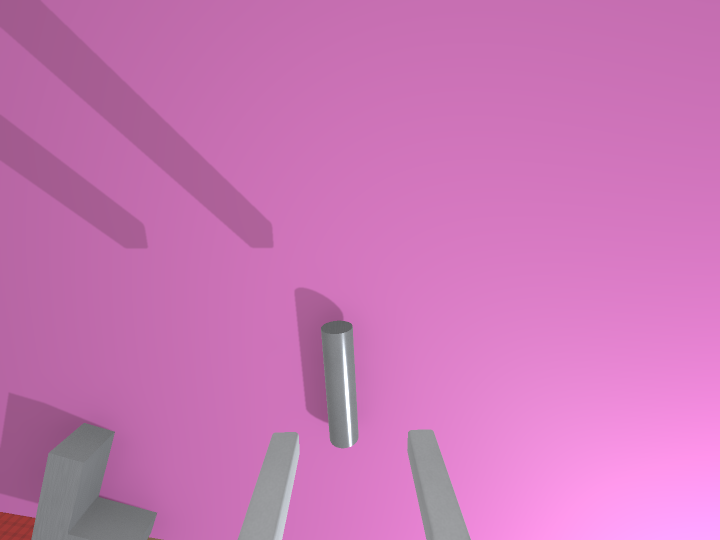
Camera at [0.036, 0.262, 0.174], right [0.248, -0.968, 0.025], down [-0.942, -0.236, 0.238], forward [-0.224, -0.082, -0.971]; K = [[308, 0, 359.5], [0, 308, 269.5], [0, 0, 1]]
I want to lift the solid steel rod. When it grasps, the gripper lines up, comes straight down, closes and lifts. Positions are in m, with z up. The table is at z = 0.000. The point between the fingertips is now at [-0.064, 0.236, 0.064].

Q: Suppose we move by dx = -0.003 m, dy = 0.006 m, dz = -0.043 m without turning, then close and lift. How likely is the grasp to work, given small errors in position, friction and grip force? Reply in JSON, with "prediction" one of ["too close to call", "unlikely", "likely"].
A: {"prediction": "unlikely"}
